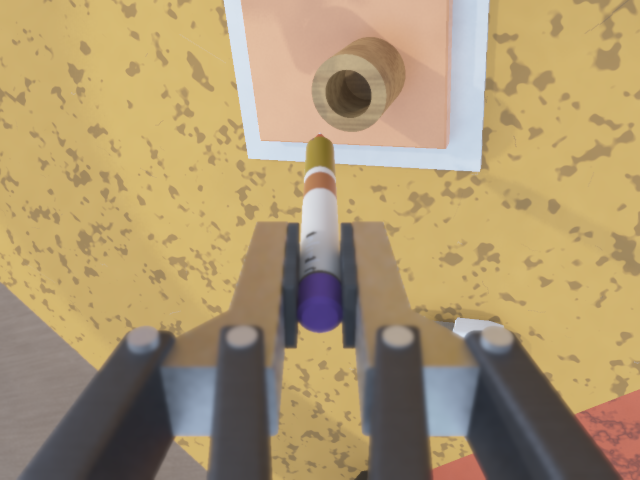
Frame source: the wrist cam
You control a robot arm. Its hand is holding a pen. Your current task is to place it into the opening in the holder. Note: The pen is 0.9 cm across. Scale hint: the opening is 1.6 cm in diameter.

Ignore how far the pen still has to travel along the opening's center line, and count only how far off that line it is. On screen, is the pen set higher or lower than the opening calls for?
lower
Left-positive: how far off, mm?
8.1 mm
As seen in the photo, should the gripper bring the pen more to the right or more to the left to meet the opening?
It should bring it more to the right.
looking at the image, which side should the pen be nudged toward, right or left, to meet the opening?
right
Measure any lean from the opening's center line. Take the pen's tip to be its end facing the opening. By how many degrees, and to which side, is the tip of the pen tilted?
20° to the left
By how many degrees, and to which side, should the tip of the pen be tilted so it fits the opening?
20° to the right
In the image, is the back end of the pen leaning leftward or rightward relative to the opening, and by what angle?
Rightward, 20°
